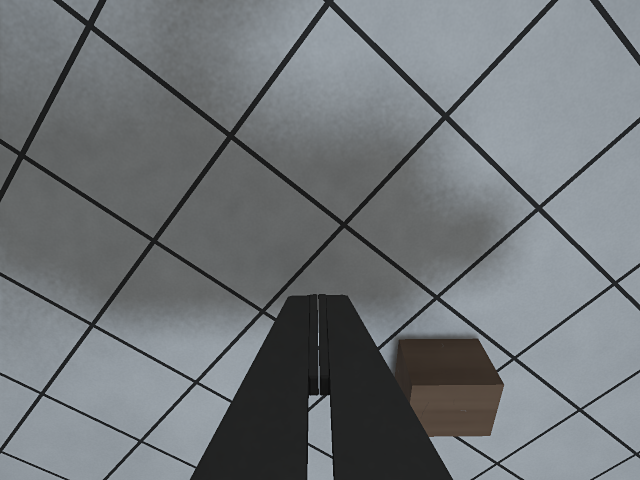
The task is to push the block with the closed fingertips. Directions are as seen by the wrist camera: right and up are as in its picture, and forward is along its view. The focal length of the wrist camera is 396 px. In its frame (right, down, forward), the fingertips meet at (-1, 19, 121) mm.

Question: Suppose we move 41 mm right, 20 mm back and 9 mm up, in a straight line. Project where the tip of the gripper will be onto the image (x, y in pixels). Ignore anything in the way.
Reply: (477, 280)

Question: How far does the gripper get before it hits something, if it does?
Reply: All the way

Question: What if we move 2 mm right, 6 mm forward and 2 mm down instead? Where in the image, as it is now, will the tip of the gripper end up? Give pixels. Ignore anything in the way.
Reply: (325, 305)

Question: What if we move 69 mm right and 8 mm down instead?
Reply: (544, 329)
